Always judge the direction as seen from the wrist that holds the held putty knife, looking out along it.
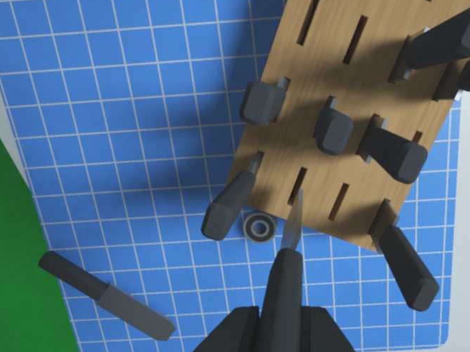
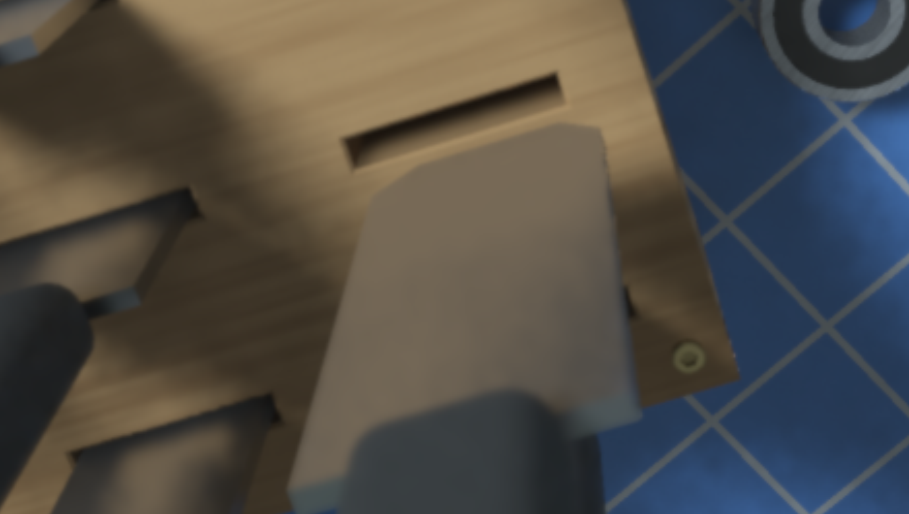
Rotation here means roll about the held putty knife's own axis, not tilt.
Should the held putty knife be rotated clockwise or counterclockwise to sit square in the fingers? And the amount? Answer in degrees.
counterclockwise, 21 degrees
